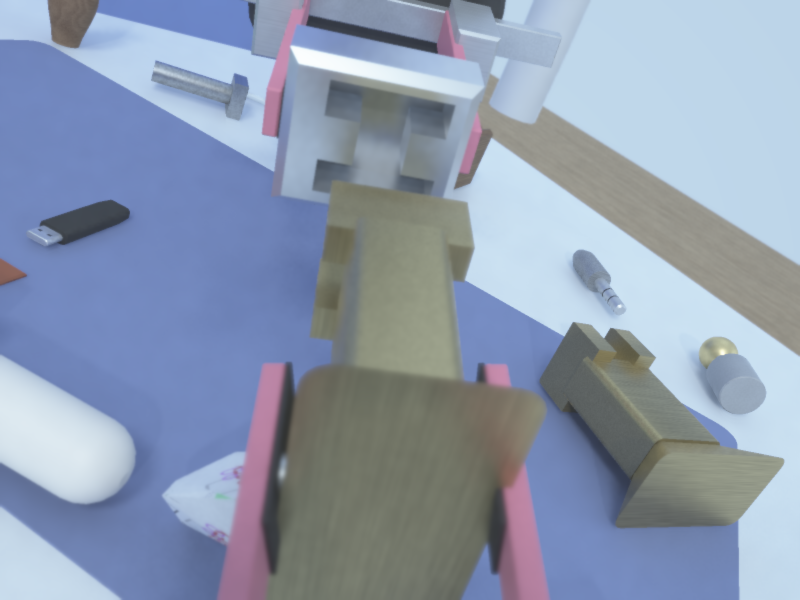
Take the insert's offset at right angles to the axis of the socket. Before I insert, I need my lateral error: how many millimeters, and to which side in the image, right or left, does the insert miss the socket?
1.8 mm, right
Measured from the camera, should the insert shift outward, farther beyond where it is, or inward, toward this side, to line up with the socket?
Inward
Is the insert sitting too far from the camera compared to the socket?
Yes
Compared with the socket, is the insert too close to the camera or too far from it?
Too far
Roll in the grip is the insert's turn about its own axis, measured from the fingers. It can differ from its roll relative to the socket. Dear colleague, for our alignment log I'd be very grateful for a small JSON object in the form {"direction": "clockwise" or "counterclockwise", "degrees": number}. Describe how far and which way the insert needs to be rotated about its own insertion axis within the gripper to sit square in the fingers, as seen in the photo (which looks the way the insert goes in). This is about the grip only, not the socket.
{"direction": "counterclockwise", "degrees": 10}
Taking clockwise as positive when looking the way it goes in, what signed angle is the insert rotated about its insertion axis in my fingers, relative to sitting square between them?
10°
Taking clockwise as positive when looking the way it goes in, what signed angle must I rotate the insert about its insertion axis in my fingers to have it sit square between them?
-10°
